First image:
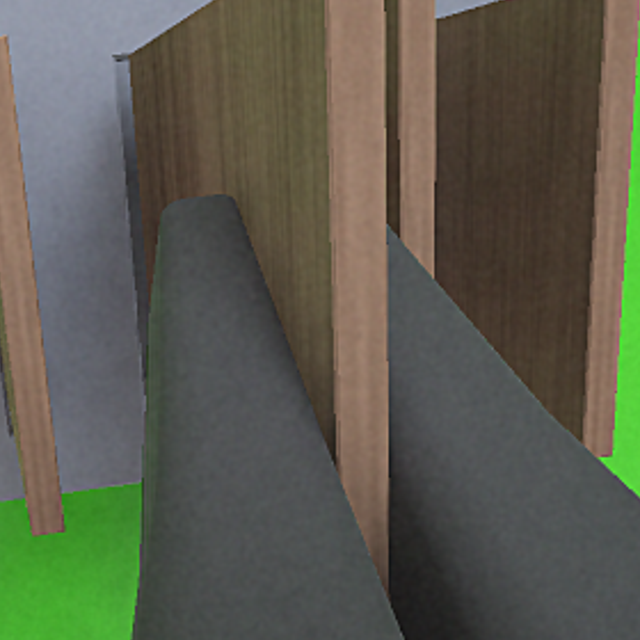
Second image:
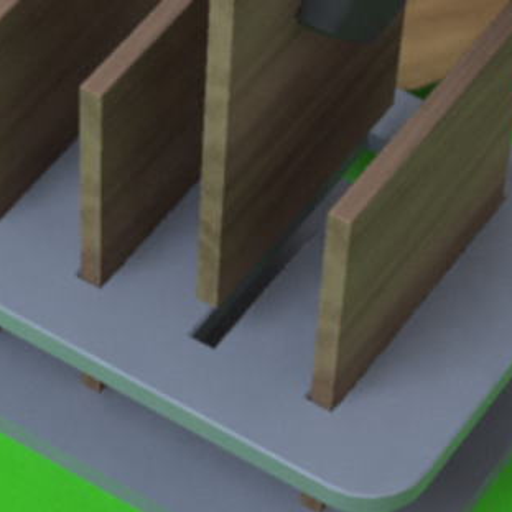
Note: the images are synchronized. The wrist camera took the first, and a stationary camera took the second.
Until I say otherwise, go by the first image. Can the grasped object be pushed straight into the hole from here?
Yes. It's lined up and straight, so slide it straight in.
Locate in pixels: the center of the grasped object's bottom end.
(157, 251)
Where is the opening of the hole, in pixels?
(146, 245)
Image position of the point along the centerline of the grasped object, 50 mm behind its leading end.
(289, 314)
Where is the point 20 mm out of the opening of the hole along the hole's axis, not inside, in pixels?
(179, 260)
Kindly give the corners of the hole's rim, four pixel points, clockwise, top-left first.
(115, 58), (145, 55), (173, 412), (146, 416)
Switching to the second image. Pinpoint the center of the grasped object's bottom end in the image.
(297, 199)
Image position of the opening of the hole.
(293, 234)
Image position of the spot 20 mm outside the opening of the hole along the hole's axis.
(301, 138)
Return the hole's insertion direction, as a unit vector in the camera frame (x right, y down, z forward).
[-0.01, 0.61, 0.79]
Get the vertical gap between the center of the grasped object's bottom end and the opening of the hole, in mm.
7.4 mm
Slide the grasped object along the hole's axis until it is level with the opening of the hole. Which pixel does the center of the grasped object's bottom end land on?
(294, 233)
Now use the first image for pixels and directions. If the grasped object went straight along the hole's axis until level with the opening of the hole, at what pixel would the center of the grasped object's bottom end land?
(146, 246)
